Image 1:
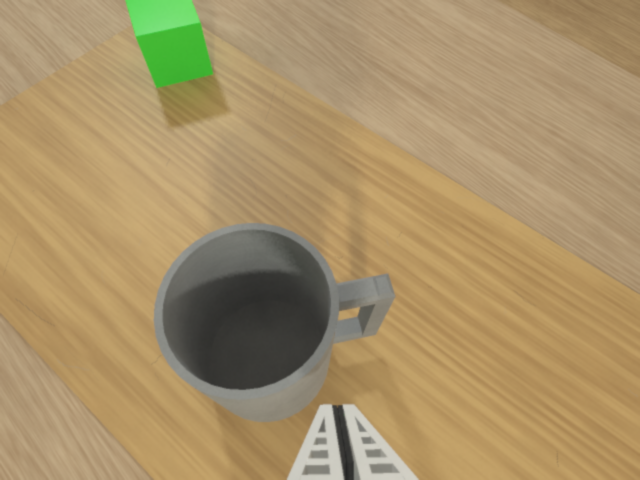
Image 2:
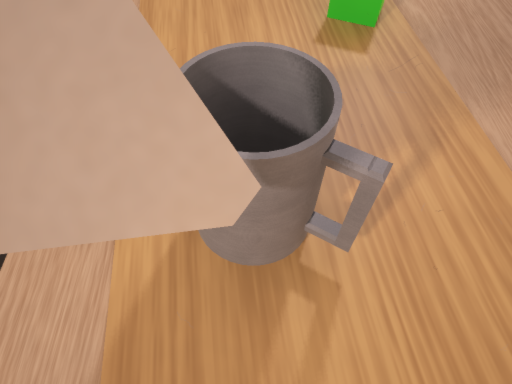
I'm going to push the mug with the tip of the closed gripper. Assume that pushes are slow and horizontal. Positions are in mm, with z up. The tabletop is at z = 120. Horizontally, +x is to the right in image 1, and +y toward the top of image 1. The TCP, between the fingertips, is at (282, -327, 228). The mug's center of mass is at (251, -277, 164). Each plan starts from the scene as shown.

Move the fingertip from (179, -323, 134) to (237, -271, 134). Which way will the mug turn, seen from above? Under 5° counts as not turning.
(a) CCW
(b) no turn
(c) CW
c

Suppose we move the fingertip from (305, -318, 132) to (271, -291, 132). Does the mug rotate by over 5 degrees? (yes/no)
no

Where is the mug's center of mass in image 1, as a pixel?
(272, 335)
